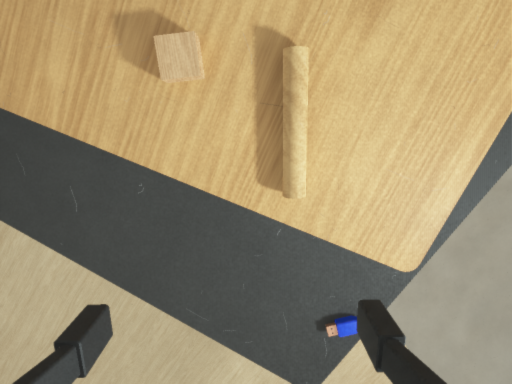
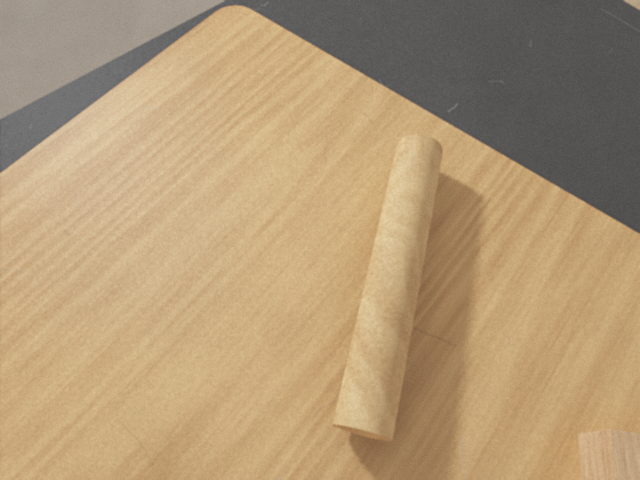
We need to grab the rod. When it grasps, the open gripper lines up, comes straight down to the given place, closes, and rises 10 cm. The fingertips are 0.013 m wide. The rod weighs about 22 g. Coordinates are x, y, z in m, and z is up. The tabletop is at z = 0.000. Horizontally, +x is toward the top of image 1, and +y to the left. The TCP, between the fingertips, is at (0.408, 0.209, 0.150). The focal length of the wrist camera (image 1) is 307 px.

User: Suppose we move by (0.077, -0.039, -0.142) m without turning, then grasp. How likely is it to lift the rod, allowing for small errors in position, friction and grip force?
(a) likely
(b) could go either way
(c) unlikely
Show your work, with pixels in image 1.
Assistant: Open fingertips: (226, 129) and (355, 127)
Their height above the table: 0.008 m
Way in: clear.
The fingers overlap it by 0.012 m from their tips.
Width at the pads: 0.019 m
Once gripped, the pads press on it head-on.
Weight: about 22 g
Center of mass: (295, 126), 0.002 m horizontally from the middle of where it's gripped
The pads can hold that.
Answer: a

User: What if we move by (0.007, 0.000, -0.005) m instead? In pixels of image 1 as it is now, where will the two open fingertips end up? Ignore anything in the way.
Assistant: (114, 300) and (354, 296)

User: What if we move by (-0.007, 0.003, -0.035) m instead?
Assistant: (135, 291) and (328, 287)

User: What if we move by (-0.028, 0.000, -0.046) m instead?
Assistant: (151, 311) and (328, 308)

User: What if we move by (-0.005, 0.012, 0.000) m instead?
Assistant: (84, 330) and (327, 325)

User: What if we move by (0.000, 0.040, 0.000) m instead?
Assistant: (19, 320) and (265, 316)

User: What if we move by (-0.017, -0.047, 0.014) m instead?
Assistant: (216, 378) and (479, 373)

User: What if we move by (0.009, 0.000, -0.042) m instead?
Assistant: (143, 258) and (333, 254)
